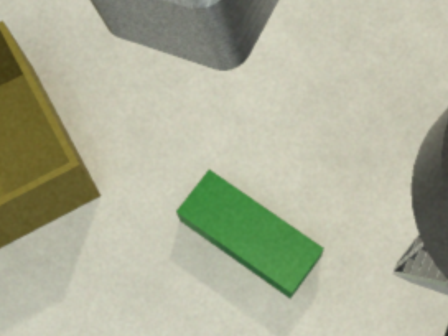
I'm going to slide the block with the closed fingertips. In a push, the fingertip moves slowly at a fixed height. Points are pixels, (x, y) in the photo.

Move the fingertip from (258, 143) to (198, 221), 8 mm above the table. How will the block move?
It slides, and turns counterclockwise by about 35° (seen from above).
